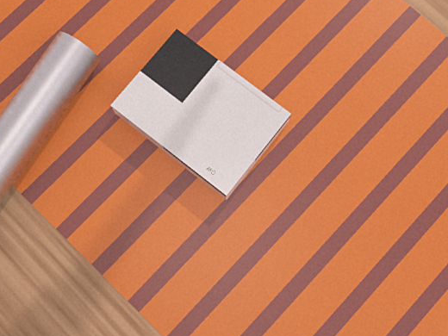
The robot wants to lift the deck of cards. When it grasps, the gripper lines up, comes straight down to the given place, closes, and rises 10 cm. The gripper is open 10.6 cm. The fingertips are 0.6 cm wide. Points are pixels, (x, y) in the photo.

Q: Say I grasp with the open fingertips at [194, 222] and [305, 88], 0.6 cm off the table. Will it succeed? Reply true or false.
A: true
